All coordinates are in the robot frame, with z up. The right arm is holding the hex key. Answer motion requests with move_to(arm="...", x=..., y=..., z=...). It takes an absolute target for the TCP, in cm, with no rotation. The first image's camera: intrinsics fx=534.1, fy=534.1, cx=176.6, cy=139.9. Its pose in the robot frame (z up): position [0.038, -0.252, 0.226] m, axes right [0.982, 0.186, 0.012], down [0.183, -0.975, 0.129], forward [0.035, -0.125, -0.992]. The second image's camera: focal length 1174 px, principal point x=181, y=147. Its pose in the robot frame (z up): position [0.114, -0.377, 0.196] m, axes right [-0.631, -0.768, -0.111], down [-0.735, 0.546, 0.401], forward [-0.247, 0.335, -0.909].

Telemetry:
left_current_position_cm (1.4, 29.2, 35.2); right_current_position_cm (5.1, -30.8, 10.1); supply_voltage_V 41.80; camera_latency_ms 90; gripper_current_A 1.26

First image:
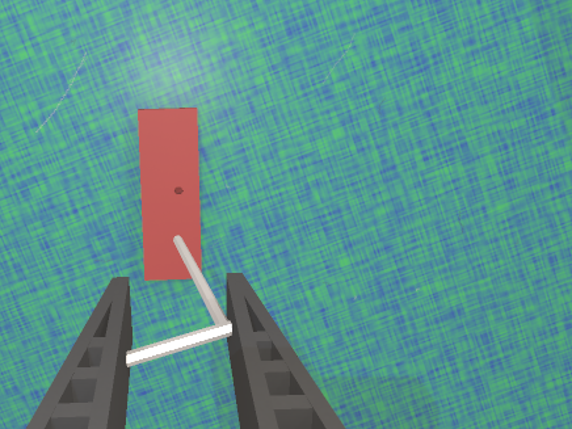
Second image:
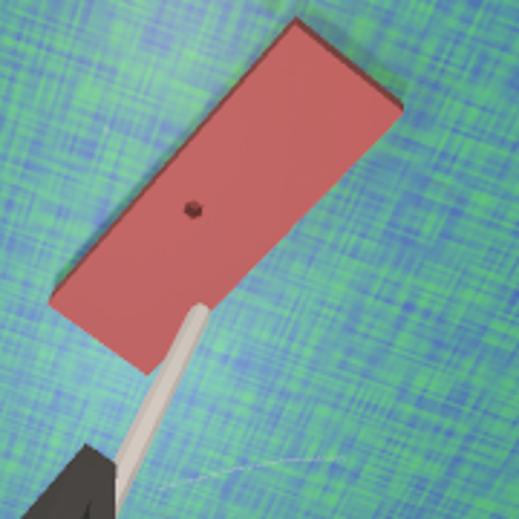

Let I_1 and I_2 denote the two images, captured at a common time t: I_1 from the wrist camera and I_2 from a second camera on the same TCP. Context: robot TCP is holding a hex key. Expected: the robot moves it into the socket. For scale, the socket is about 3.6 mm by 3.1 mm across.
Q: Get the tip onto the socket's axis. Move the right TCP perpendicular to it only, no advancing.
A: move_to(arm="right", x=5.1, y=-30.1, z=10.1)

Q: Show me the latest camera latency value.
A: 90 ms

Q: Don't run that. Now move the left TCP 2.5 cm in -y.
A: move_to(arm="left", x=1.4, y=26.7, z=35.2)
